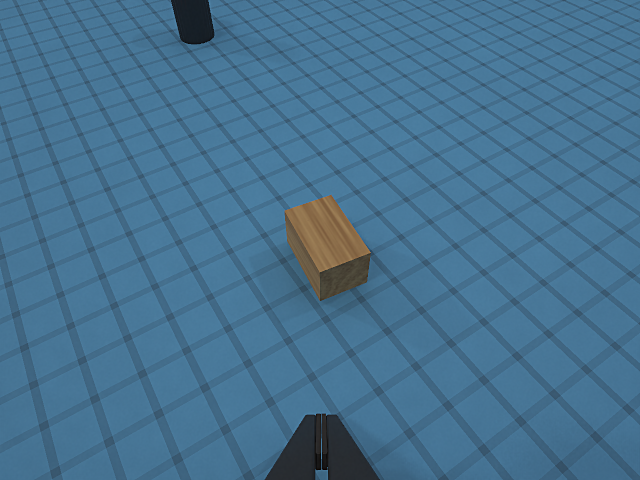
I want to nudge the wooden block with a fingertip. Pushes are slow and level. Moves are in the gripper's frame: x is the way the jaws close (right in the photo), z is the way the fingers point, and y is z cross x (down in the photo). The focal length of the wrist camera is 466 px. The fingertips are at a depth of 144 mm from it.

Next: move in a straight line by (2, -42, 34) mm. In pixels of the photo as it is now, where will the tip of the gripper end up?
(325, 277)

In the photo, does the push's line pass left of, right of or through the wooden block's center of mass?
Through it

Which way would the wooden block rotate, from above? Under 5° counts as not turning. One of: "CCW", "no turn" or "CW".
no turn

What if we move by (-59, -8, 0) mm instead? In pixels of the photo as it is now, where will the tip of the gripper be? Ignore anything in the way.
(130, 395)

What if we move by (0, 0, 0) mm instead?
(322, 420)

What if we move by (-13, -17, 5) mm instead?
(280, 360)

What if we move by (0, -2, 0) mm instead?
(321, 413)

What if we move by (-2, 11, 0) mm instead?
(315, 457)
